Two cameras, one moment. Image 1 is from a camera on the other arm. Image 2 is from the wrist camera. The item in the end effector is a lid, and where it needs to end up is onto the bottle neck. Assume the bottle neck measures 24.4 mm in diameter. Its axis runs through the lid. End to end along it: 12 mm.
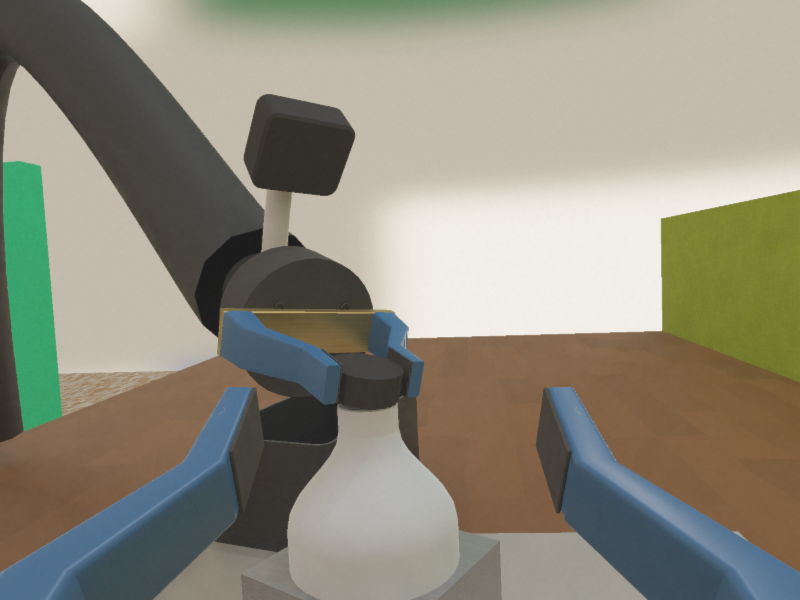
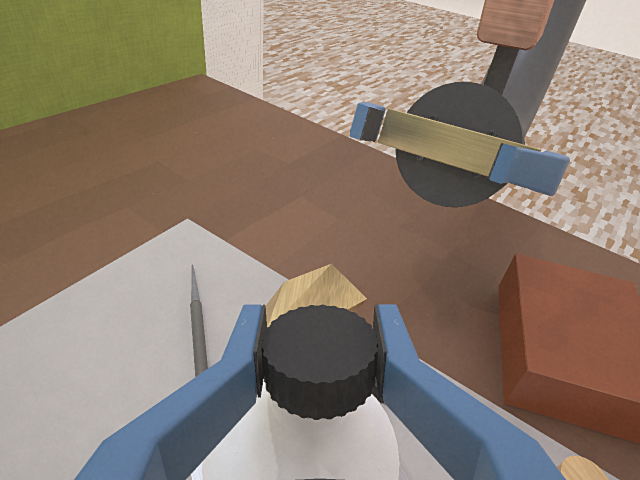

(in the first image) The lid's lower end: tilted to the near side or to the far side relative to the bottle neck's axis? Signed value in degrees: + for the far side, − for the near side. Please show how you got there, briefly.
If it were straight, the lid would be seen about 77° from end-on
It's seen about 68° from end-on
Its rear end leans 77 - 68 = 9° to the near side, so its lower end points to the far side
Answer: +9
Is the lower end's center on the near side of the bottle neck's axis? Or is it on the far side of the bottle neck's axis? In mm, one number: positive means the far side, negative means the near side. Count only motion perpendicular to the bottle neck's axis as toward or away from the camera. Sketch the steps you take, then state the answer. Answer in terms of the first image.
The first image: lower end at (362, 394), bottle neck at (367, 403)
The second image: lower end at (319, 373), bottle neck at (313, 376)
Let g be the gap along the axis, d the offset away from the first image's camera, and s the offset to the right in the first image
s ≈ -2.0 mm
In the first image it looks 3.8 mm out along the axis: 0.97 g + 0.24 d = 3.8
In the second image it looks 0.9 mm out along the axis: 0.53 g - 0.79 d + 0.3 s = 0.9
Solving: g = 3.8 mm, d = 0.6 mm
Answer: +0.6
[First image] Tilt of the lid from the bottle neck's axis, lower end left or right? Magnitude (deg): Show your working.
Lower end at (362, 394)
10 mm back along its center line: (365, 370)
If it were straight, that would be at (360, 369)
The difference has a component of 4.5 px right
At about 2.48 px/mm, that's 4.5 / 2.48 = 1.8 mm
Its rear end leans asin(1.8 / 10) = 10° that way, so its lower end points left
Answer: 10° left
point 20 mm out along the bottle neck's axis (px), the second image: (319, 332)
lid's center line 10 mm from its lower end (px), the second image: (319, 345)
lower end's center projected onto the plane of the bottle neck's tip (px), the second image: (318, 381)
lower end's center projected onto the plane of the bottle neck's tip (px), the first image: (362, 403)
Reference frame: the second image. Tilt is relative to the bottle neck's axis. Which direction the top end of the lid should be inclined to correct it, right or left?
It should be inclined to the right.
